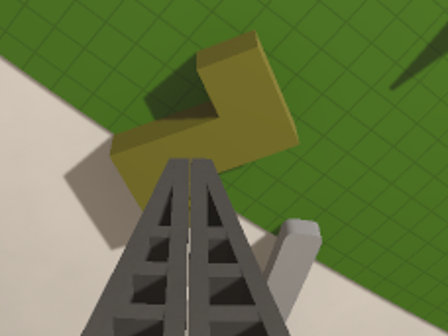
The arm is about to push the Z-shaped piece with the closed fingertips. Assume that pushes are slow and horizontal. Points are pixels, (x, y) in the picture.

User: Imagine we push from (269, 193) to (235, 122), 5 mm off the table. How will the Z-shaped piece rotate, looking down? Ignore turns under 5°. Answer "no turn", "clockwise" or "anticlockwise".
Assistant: anticlockwise
